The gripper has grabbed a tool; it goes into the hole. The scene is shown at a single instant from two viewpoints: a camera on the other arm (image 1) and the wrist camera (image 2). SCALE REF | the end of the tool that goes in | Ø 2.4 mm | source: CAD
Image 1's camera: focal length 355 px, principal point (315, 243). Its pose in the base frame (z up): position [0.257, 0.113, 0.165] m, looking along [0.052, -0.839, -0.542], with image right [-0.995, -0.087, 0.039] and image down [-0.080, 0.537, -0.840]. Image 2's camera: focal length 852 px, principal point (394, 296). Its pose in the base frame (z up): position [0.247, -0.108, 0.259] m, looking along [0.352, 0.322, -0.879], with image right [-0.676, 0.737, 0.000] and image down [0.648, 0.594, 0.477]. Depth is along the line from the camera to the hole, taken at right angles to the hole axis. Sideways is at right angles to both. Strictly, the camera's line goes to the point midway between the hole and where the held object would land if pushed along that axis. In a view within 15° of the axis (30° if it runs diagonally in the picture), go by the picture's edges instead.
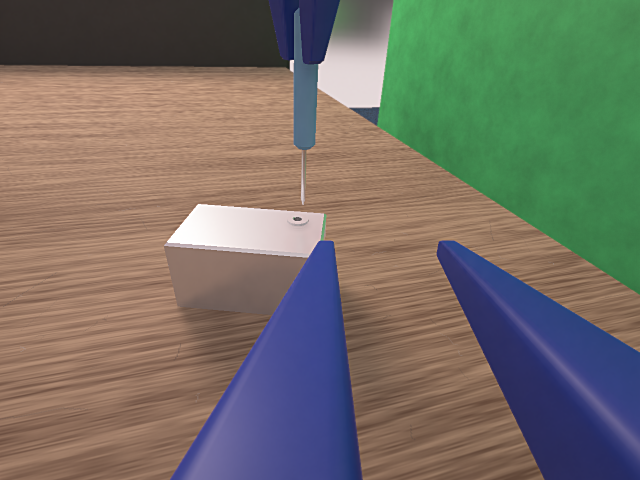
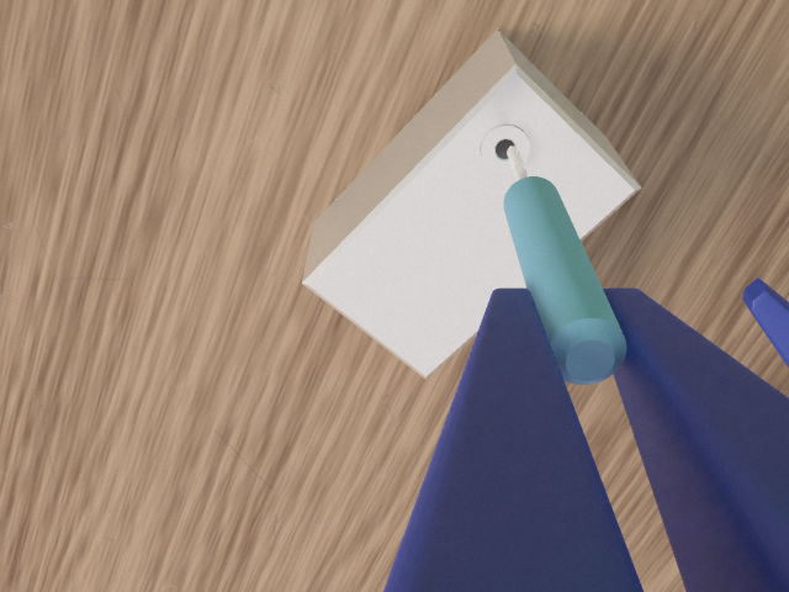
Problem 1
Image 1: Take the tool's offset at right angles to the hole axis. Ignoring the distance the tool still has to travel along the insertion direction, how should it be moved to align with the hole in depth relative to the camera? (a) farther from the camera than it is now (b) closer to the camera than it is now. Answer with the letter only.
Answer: b
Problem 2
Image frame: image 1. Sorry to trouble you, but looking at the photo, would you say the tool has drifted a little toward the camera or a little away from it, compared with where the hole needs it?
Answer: away
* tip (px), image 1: (302, 204)
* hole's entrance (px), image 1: (297, 218)
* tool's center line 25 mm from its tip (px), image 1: (304, 157)
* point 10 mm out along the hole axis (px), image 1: (297, 201)
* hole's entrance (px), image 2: (505, 149)
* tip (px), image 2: (510, 146)
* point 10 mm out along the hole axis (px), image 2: (511, 165)
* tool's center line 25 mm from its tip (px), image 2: (526, 189)
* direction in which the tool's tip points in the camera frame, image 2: [0.00, -0.48, 0.88]
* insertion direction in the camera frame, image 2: [0.00, -0.48, 0.88]
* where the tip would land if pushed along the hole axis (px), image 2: (506, 136)
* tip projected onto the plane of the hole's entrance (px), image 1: (302, 217)
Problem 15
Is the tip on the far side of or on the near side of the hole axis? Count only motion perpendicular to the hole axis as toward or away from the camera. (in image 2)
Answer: near side
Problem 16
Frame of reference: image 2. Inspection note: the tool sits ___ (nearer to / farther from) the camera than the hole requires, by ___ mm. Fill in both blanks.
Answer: Nearer to, 2.9 mm
